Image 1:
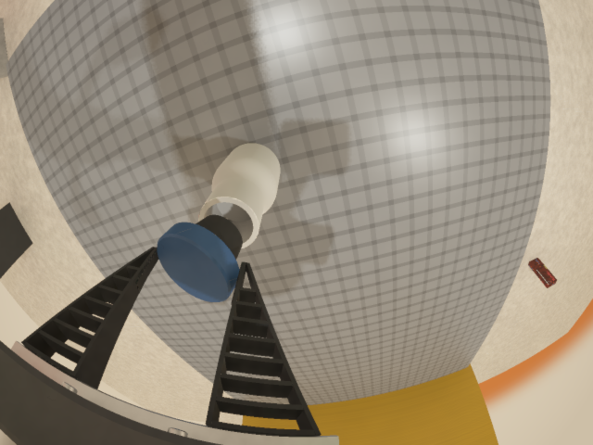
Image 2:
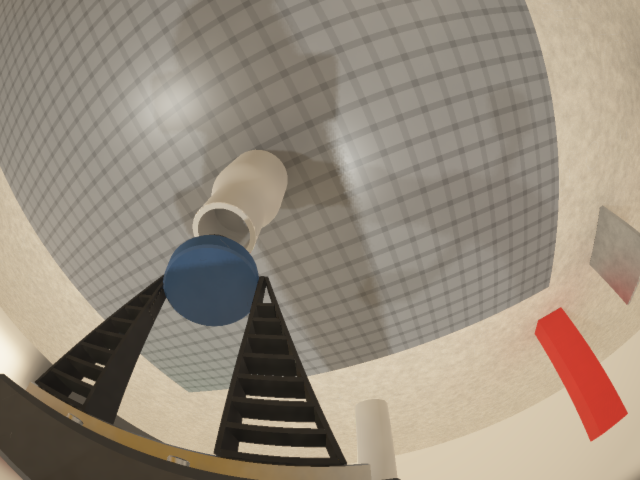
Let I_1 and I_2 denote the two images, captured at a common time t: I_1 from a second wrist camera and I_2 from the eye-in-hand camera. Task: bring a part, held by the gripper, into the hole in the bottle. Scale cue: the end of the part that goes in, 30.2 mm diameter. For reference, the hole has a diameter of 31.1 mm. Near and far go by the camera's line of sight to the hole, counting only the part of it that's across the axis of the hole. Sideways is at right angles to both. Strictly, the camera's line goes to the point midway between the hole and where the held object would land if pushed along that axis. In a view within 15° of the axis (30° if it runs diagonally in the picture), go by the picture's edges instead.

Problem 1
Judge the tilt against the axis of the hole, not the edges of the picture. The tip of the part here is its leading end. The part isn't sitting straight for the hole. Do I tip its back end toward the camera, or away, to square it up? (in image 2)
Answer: Away

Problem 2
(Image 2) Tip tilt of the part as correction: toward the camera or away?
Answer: As correction, the tip should be tilted 14° toward the camera.

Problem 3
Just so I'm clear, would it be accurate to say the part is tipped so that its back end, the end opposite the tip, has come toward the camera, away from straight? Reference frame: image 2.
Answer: Yes

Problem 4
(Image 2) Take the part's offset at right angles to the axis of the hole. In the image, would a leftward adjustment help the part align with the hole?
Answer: Yes

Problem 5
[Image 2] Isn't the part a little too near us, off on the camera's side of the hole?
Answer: No

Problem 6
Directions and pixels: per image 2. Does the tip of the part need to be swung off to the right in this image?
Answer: Yes.

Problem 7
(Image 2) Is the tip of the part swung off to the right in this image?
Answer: No.

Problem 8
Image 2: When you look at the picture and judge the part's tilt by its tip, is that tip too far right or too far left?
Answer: The tip is too far left.
